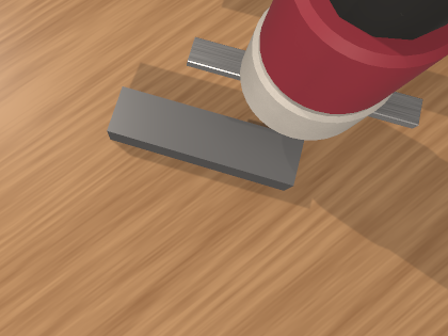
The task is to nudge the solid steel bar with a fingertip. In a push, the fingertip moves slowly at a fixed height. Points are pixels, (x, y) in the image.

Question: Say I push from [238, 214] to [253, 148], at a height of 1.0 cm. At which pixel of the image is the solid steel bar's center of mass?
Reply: [203, 138]

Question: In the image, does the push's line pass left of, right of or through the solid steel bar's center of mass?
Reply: Right of it

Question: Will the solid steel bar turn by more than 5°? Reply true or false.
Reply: true
